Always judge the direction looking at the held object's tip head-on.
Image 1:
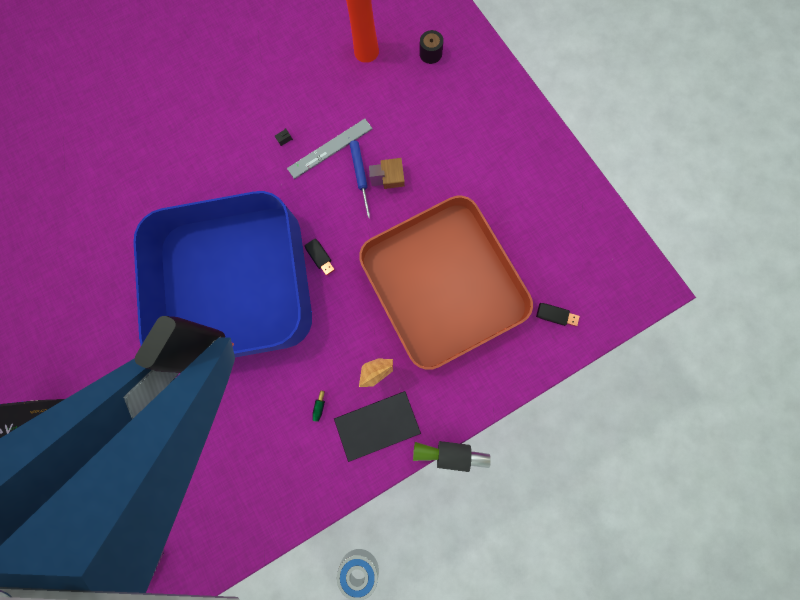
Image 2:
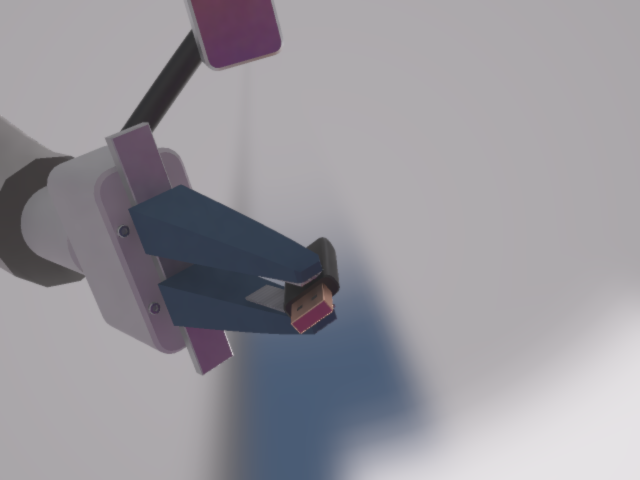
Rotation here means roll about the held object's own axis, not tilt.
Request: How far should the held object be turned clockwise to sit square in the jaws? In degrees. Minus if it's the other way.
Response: 23

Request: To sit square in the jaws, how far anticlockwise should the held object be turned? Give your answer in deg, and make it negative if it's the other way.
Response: -23

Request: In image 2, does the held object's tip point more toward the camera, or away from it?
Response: toward
